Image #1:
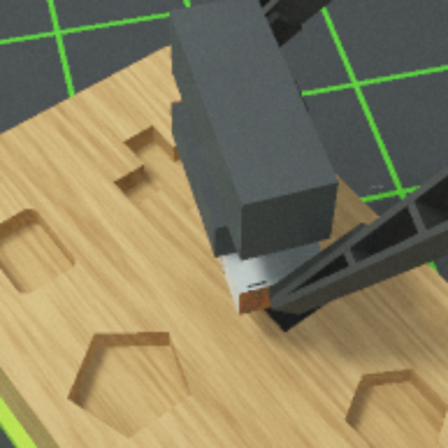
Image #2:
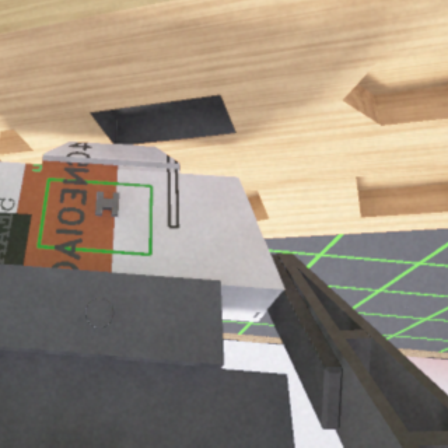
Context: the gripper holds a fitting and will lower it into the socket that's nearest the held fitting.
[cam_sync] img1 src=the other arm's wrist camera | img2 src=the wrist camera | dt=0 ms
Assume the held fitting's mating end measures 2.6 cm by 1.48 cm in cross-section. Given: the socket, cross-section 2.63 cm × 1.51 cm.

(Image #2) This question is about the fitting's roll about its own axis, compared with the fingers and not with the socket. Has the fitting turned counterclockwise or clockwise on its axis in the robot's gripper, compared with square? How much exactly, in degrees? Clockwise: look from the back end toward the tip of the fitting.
0 degrees
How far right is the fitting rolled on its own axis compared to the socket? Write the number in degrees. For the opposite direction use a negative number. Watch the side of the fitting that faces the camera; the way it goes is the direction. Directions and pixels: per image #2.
21
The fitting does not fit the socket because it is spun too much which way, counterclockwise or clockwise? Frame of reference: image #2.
clockwise
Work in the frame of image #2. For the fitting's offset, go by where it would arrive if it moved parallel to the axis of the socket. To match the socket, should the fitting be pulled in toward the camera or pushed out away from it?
Pulled in
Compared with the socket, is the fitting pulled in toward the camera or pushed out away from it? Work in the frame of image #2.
Pushed out
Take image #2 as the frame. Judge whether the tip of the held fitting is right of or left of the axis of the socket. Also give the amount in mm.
10.1 mm left
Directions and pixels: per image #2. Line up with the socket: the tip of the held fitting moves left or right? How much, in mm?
10.1 mm right
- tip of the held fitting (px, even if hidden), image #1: (244, 244)
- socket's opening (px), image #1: (275, 281)
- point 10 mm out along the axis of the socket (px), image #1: (276, 260)
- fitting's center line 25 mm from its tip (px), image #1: (246, 186)
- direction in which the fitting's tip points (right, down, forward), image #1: [-0.05, 0.59, 0.81]
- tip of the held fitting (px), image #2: (112, 155)
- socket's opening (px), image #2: (163, 122)
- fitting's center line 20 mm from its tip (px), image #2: (105, 255)
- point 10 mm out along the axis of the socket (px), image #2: (163, 169)
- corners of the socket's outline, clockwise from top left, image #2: (88, 112), (220, 94), (236, 133), (114, 147)
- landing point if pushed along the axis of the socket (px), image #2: (113, 133)
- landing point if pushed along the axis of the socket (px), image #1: (243, 255)
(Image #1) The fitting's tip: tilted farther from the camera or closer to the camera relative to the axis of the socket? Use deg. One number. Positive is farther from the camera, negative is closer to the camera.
0
